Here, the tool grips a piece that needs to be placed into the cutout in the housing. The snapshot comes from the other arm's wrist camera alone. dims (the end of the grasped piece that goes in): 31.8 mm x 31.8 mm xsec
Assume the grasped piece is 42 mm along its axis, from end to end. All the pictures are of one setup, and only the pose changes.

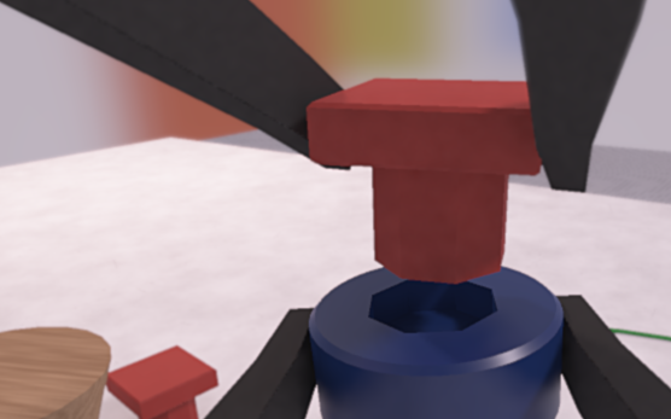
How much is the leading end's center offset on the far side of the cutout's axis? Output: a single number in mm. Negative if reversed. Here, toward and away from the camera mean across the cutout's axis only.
3.4
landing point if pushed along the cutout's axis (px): [442, 296]
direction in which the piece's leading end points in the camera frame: [0.00, 0.93, 0.37]

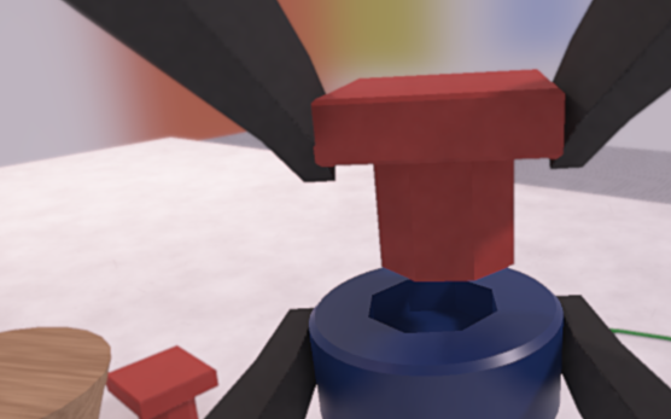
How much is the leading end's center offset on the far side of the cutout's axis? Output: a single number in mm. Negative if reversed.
-2.5
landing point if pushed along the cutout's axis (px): [450, 305]
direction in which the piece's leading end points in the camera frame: [0.06, 0.94, 0.34]

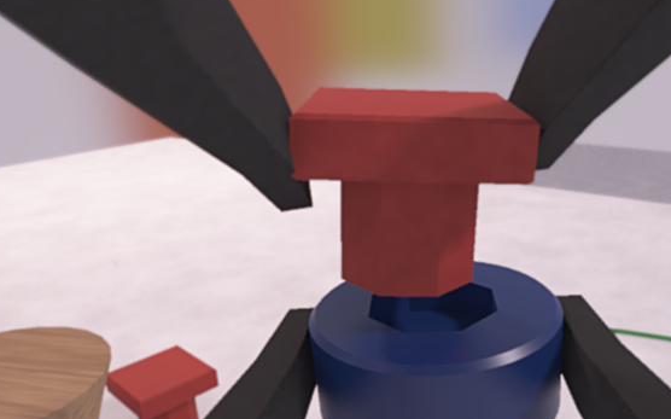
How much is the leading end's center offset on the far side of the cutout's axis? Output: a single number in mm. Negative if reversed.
-1.2
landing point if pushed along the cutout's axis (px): [408, 306]
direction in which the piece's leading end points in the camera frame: [-0.03, 0.94, 0.35]

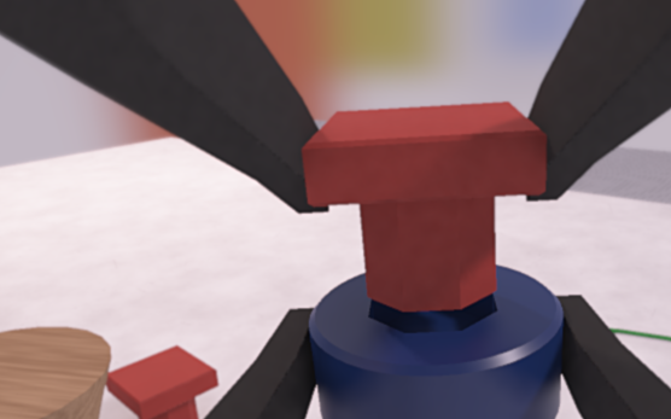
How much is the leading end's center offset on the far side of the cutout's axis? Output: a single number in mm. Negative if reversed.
0.0
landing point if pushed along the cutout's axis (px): [432, 302]
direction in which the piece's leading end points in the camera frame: [0.06, 0.94, 0.34]

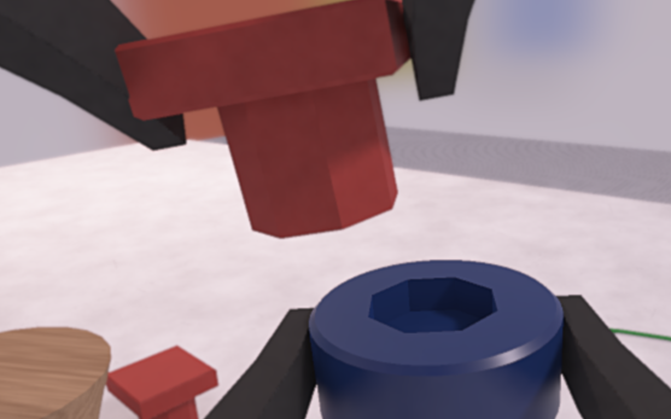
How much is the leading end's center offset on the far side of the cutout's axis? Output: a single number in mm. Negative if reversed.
-8.9
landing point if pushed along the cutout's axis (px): [340, 326]
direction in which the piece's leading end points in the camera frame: [0.18, 0.92, 0.34]

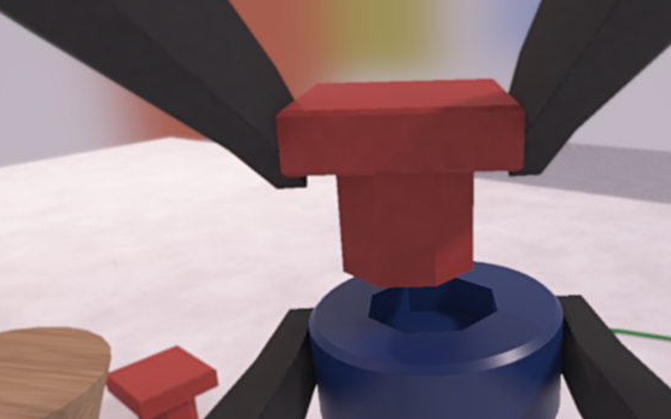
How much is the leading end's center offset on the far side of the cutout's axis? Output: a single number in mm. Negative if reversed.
0.6
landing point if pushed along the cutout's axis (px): [411, 302]
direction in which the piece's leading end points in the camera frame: [0.03, 0.93, 0.37]

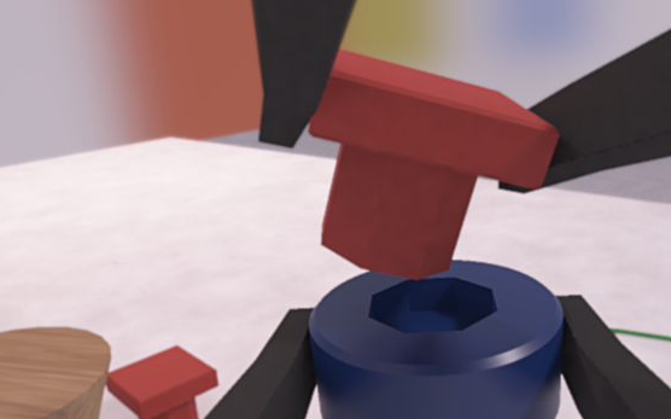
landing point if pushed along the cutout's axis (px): [388, 305]
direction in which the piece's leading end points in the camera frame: [-0.26, 0.90, 0.35]

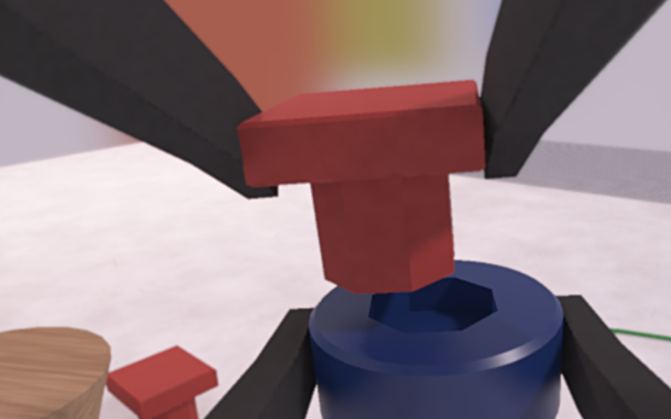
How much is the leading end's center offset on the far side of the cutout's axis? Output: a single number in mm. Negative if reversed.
-0.4
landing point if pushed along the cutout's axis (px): [394, 305]
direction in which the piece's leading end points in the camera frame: [0.09, 0.93, 0.35]
